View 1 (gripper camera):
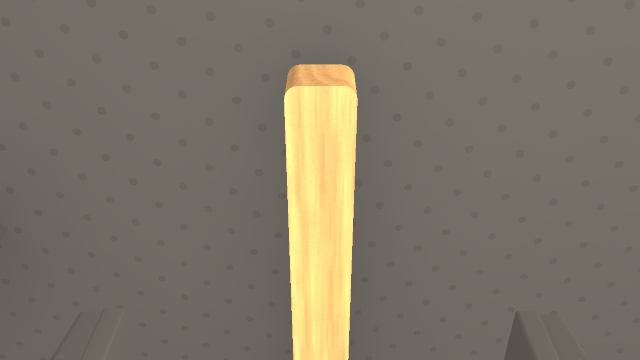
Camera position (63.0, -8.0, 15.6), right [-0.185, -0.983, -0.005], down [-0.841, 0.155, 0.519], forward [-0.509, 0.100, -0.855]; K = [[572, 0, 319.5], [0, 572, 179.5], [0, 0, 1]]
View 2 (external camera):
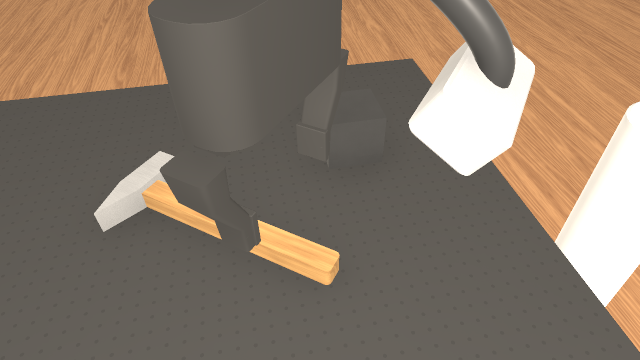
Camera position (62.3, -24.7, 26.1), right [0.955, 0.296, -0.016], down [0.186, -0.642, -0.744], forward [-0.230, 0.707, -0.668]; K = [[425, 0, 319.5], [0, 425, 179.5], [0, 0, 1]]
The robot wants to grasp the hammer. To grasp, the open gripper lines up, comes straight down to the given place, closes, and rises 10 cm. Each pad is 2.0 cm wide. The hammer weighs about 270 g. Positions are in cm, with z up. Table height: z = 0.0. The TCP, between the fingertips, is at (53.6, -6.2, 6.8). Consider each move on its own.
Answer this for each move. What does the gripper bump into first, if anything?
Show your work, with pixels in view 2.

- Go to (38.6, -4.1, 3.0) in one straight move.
Path of the gripper's tip: (281, 192) to (126, 173)
Height above the table: 6.8 cm to 3.0 cm
Nothing is in the way.
Answer: Nothing

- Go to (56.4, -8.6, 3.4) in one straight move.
Path of the gripper's tip: (281, 192) to (313, 262)
Height above the table: 6.8 cm to 3.4 cm
Nothing is in the way.
Answer: Nothing

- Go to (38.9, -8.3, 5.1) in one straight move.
Path of the gripper's tip: (281, 192) to (85, 189)
Height above the table: 6.8 cm to 5.1 cm
Nothing is in the way.
Answer: Nothing
